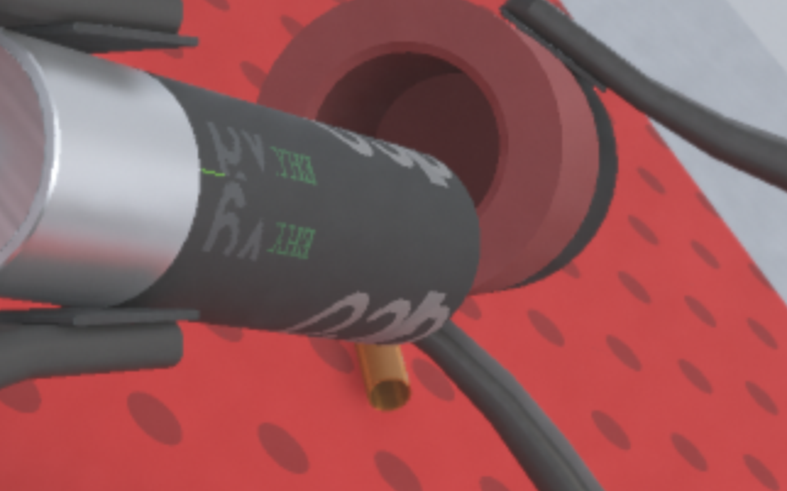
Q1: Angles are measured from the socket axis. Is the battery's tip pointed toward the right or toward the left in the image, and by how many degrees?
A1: Toward the right, 15°
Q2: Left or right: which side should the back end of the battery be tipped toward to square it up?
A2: Right
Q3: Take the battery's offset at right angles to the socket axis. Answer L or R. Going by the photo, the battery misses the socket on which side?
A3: R
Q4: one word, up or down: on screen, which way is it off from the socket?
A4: down
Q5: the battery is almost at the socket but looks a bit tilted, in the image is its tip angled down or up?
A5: its tip is angled down.
